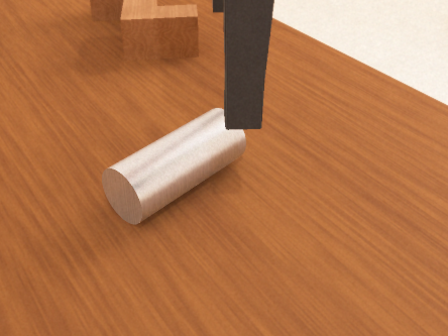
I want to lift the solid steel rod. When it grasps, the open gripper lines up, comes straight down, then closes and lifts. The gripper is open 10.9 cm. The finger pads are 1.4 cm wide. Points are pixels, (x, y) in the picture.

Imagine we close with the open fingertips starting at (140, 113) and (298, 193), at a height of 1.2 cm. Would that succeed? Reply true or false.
true
